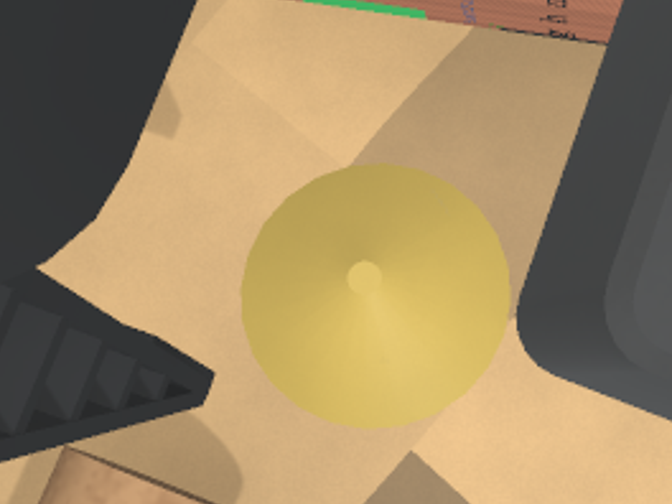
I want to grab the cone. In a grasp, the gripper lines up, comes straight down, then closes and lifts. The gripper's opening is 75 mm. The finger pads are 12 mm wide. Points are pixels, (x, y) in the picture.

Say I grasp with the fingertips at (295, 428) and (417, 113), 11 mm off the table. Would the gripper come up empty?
Yes
